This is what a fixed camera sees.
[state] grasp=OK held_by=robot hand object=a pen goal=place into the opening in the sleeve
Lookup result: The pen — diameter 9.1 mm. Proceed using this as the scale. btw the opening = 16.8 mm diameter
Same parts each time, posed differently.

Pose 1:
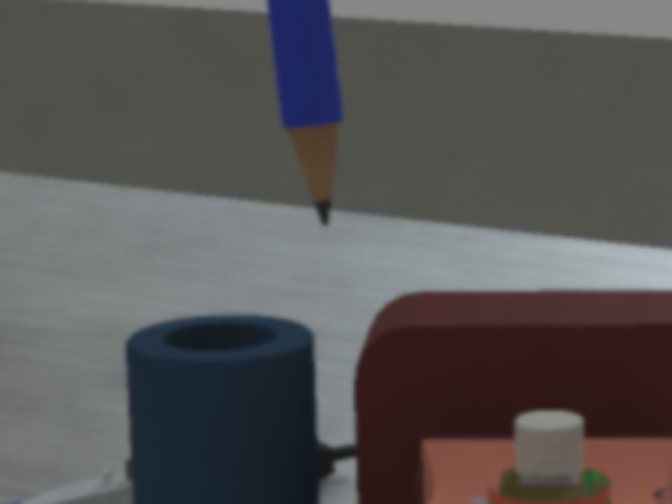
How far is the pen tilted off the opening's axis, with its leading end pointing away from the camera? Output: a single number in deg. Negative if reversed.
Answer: -6
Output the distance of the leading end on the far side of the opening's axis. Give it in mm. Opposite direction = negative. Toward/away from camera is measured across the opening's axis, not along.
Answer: 1.4
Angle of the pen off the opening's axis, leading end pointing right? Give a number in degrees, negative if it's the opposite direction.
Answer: 5

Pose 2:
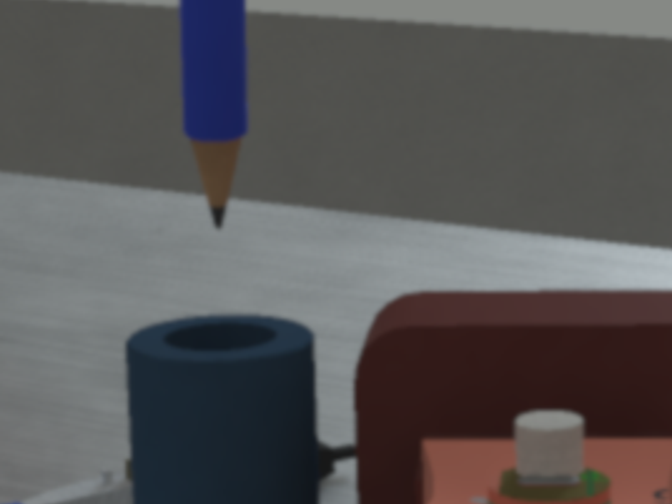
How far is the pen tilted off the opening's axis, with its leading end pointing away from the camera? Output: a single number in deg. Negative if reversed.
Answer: 11
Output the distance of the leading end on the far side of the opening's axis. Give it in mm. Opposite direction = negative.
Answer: -6.0
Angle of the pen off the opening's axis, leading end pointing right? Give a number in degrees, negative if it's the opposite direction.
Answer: -1

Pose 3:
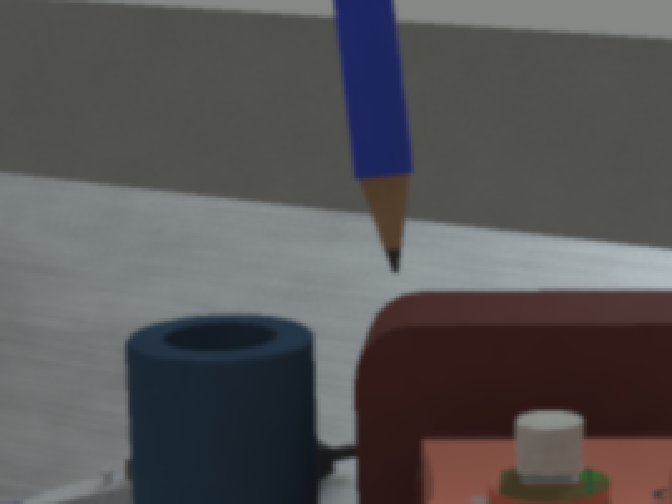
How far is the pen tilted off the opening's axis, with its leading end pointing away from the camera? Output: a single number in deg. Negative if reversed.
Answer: -8
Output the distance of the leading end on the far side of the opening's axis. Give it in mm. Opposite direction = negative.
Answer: 11.7
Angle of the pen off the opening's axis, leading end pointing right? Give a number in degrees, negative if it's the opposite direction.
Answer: 5

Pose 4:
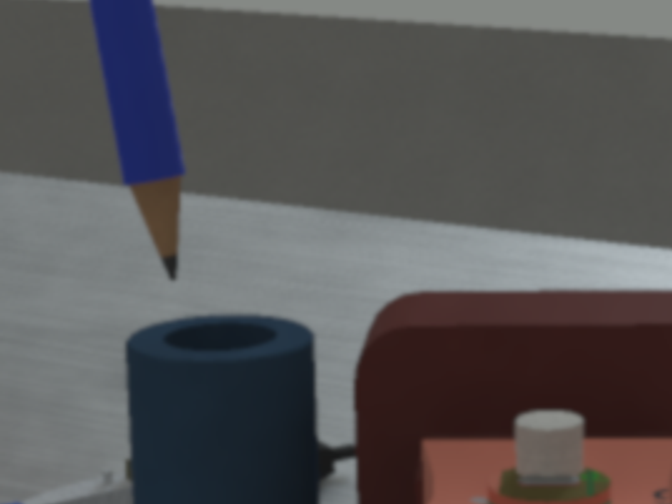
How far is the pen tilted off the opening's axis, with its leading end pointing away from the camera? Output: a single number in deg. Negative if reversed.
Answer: -8
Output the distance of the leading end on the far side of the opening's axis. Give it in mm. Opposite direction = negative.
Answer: -0.6
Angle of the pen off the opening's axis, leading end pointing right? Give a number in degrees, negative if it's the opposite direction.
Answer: 8

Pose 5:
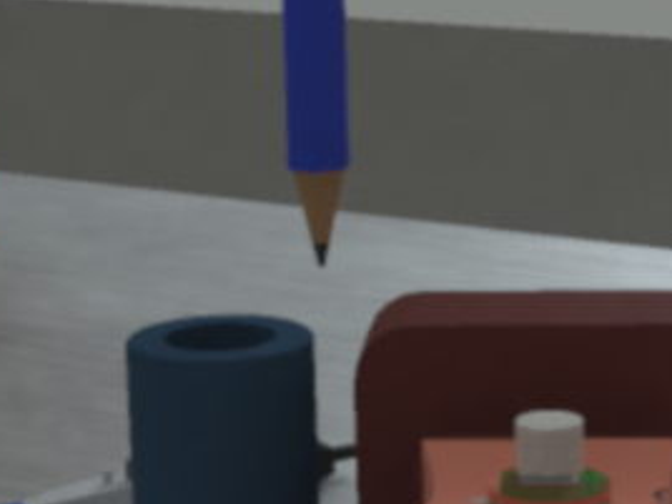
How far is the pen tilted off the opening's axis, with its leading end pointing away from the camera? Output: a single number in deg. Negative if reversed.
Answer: 0
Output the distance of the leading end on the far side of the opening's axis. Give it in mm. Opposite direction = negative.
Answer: 2.7
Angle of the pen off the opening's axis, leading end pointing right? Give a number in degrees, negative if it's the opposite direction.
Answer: 0

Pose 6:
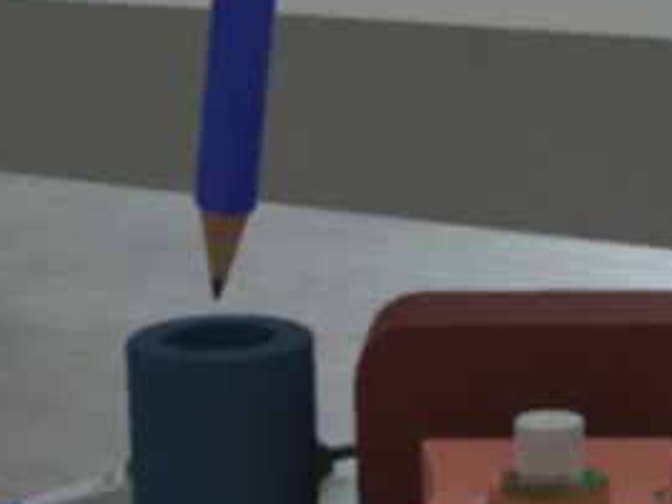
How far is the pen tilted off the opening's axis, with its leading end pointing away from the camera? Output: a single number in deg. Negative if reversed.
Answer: 9
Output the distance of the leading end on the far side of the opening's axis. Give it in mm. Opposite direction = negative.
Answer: 1.4
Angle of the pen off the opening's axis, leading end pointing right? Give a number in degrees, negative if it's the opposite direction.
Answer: -7

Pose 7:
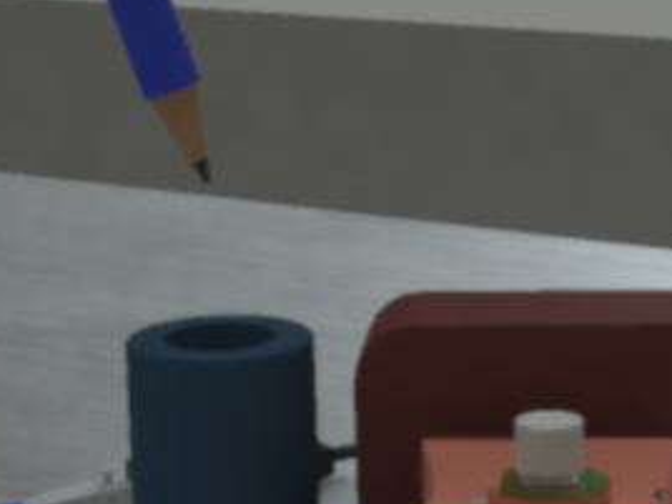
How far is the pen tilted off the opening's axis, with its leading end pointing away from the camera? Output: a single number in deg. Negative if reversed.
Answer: -4
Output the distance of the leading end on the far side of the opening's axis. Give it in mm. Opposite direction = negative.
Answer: 14.5
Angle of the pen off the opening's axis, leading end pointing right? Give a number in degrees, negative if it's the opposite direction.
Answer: 18

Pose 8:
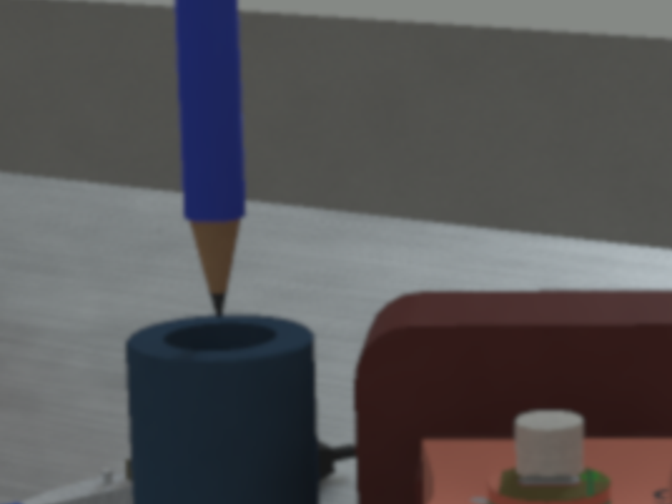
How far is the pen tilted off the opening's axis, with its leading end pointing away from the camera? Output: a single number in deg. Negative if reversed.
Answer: 0
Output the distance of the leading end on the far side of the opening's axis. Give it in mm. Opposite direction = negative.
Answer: 0.0
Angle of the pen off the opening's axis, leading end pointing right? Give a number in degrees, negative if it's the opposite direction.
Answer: 0
